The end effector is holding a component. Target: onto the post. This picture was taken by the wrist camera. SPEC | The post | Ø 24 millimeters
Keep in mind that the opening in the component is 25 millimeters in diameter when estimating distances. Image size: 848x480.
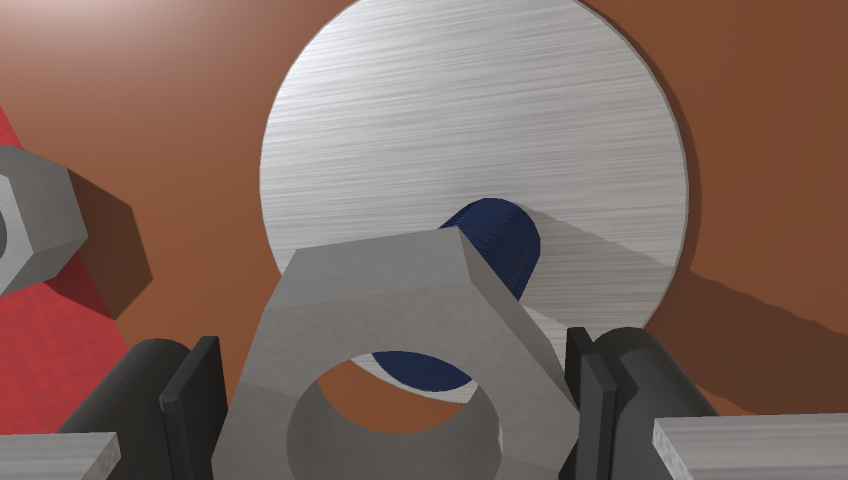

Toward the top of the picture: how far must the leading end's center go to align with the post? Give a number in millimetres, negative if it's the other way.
-0.3

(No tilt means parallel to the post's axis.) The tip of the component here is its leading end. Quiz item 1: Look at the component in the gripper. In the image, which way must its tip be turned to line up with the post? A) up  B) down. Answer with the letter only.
B

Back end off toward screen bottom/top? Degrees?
Toward screen bottom, 3°

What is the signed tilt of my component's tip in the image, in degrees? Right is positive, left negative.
-18°

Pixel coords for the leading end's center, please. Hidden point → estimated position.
(398, 360)

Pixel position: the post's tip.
(424, 329)

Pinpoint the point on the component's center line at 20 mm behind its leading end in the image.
(395, 445)

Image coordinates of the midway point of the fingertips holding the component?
(396, 413)

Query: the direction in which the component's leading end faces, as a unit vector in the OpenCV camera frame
[-0.02, -0.31, 0.95]

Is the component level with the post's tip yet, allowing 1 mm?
no

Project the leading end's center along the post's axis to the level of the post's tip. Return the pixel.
(424, 328)
